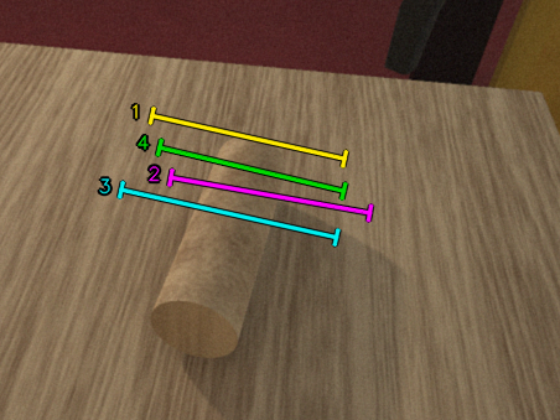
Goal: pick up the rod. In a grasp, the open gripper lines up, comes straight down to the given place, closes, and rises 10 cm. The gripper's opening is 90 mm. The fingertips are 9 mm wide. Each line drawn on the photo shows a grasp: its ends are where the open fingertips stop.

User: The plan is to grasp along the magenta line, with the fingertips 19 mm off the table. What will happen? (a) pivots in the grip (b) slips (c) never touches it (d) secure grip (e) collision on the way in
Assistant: d
